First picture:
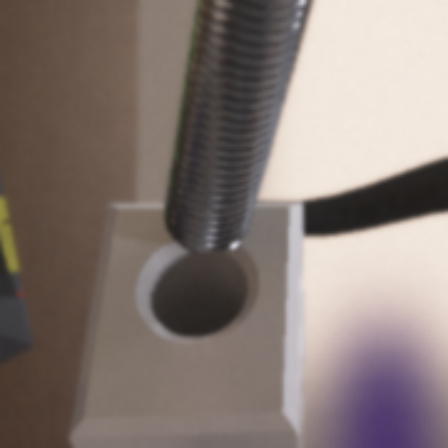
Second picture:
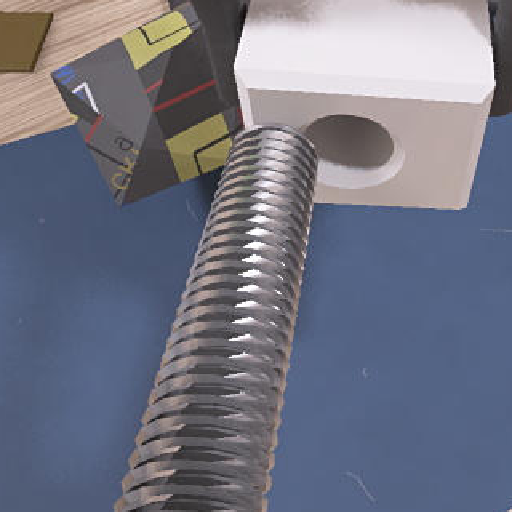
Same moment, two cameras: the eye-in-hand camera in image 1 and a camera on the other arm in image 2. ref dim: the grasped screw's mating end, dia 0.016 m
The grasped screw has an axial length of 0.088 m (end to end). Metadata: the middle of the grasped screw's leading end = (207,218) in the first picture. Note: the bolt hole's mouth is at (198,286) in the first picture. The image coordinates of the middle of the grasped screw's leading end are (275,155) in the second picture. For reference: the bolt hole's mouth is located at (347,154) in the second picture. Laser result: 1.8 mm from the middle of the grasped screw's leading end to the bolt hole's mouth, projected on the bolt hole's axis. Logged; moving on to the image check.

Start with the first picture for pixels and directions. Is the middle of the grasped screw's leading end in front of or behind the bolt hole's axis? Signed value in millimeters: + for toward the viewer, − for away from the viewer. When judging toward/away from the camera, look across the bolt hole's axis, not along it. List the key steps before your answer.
The first picture: tip at (207,218), bolt hole at (198,286)
The second picture: tip at (275,155), bolt hole at (347,154)
Let g be the gap along the axis, d the offset away from the first picture's camera, and s the offset to the right in the first picture
s ≈ 3.5 mm
In the first picture it looks 11.5 mm out along the axis: 0.48 g + 0.88 d - 0.02 s = 11.5
In the second picture it looks 1.5 mm out along the axis: 0.77 g + 0.18 d - 0.61 s = 1.5
Solving: g = 1.9 mm, d = 12.1 mm
=> -12.1

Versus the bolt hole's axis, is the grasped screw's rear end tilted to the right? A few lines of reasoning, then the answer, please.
Tip at (207,218)
50 mm back along its center line: (246,42)
If it were straight, that would be at (179,36)
The difference has a component of 65.1 px to the right
At about 7.02 px/mm, that's 65.1 / 7.02 = 9.3 mm
Its rear end leans asin(9.3 / 50) = 11° that way, so its tip points to the left
=> yes

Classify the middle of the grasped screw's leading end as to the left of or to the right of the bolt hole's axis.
right
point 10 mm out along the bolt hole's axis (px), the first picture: (192,258)
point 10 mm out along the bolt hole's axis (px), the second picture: (343,197)
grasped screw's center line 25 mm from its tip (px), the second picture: (251,259)
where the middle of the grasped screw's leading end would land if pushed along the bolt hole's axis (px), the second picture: (277,147)
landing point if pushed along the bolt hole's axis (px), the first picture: (208,223)
